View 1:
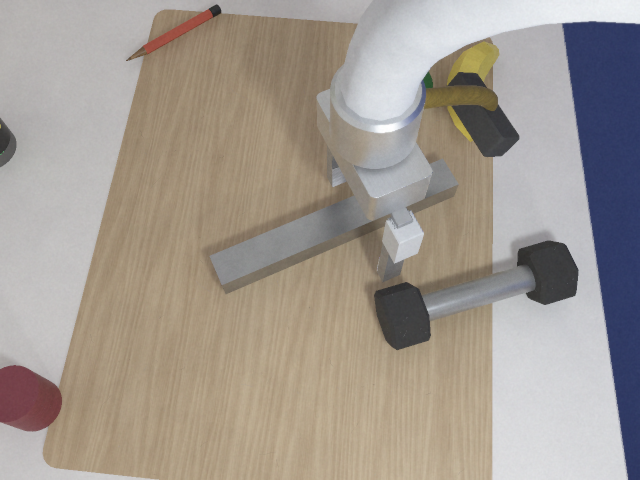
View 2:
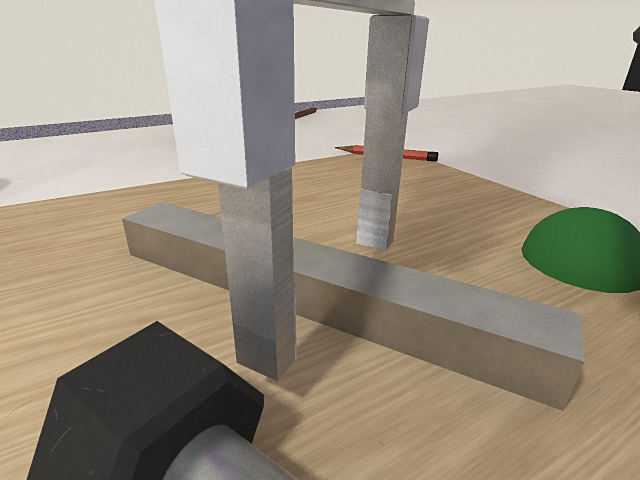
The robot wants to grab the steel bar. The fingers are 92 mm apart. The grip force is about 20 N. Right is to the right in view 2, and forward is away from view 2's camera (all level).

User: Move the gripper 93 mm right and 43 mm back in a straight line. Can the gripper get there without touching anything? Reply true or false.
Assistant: true
